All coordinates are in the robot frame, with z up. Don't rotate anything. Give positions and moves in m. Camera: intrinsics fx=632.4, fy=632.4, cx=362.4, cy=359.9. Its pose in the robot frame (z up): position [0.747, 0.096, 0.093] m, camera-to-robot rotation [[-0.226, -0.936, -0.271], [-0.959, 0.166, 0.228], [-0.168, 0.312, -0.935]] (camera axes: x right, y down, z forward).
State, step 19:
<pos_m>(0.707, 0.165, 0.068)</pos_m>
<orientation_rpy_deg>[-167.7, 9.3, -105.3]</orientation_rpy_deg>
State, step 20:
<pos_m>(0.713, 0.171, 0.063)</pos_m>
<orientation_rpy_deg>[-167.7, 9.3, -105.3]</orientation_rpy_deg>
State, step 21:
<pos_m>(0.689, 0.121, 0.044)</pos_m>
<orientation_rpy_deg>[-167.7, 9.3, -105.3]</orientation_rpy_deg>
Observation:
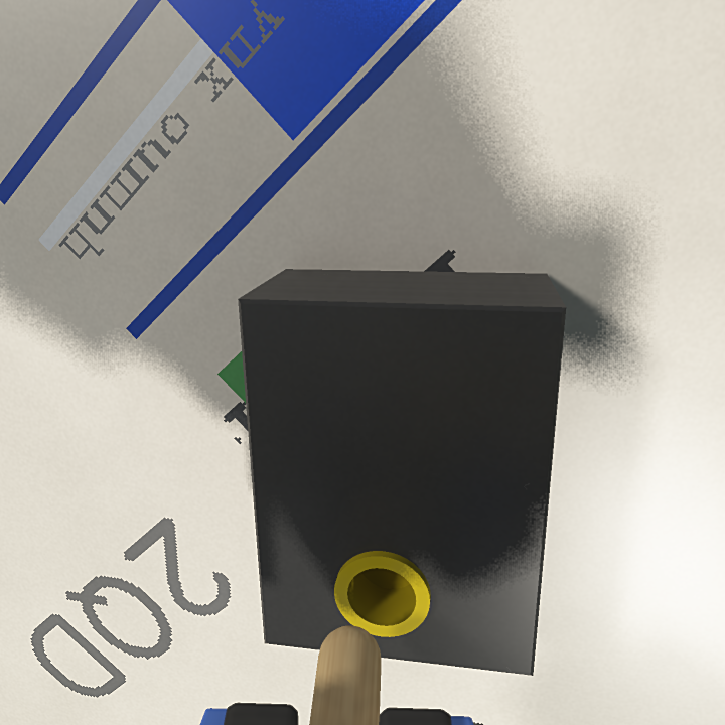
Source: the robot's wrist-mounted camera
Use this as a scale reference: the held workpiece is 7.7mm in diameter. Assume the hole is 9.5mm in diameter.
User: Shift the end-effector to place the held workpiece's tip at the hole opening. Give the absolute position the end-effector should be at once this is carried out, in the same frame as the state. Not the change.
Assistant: (0.688, 0.118, 0.037)

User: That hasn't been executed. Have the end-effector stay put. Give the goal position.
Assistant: (0.689, 0.121, 0.044)

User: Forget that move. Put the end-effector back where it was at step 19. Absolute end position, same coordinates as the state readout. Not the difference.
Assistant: (0.707, 0.165, 0.068)
